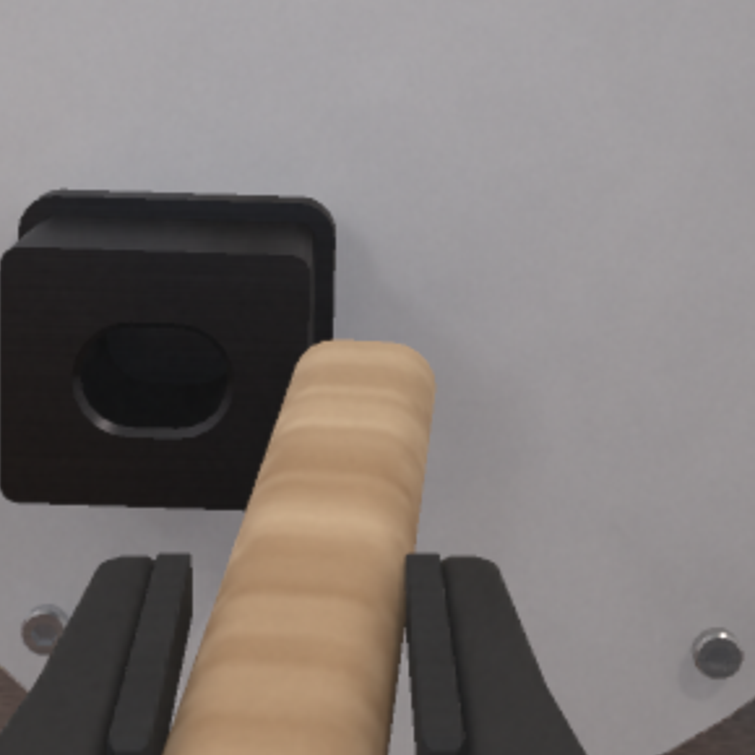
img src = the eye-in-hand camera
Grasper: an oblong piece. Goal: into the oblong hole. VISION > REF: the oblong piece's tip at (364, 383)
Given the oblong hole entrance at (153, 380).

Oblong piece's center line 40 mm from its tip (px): (290, 698)
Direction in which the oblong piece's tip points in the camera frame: [0.12, -0.26, 0.96]
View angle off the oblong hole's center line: 20°
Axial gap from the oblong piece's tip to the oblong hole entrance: 11.4 mm
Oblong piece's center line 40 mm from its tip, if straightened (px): (362, 601)
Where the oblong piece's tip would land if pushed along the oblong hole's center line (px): (364, 345)

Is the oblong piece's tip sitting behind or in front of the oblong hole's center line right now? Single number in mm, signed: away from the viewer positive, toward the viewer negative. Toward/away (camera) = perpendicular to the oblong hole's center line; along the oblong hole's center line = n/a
-8.3

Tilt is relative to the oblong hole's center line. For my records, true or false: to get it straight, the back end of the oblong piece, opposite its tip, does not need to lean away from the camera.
True

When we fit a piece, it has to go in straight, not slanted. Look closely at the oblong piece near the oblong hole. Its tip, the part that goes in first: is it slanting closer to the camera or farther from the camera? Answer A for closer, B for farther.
A

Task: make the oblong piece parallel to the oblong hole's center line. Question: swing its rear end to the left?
No

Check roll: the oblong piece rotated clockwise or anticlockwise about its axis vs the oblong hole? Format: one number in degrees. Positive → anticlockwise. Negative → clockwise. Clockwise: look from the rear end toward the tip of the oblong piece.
1

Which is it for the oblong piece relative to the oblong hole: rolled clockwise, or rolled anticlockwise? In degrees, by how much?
Anticlockwise, 1°
